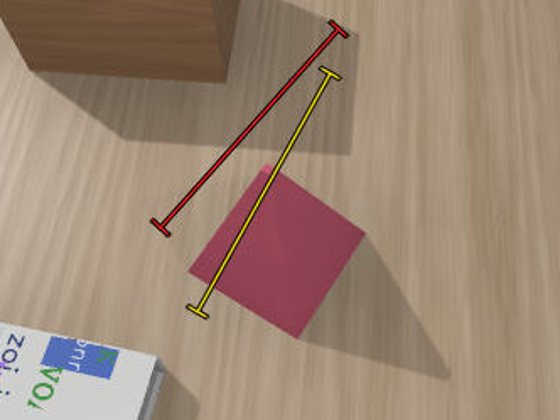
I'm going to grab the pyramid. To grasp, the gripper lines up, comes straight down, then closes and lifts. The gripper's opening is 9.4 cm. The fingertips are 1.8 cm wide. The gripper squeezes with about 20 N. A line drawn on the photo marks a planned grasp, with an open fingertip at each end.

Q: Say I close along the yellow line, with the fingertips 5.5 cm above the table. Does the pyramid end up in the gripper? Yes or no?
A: Yes
